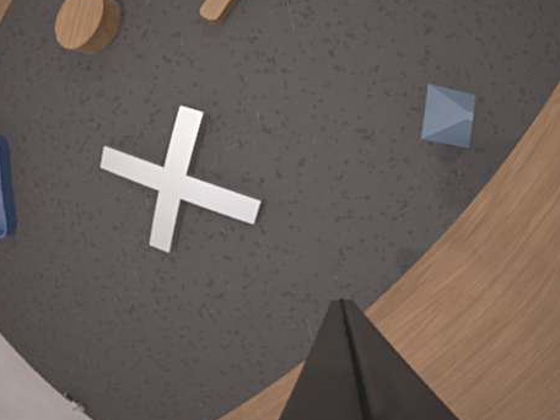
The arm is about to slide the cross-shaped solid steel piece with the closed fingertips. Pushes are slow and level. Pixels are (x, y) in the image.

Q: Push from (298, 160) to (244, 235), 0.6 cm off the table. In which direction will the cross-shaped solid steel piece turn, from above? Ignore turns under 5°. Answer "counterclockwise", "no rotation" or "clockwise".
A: clockwise
